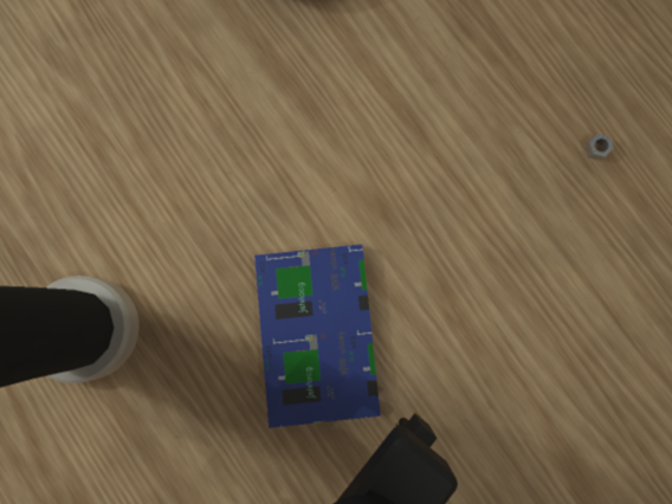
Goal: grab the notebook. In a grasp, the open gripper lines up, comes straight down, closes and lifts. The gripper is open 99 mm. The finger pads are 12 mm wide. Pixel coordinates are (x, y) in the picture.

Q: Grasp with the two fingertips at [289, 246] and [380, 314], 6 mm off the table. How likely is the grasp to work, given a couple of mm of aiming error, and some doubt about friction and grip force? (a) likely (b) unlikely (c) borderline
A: b
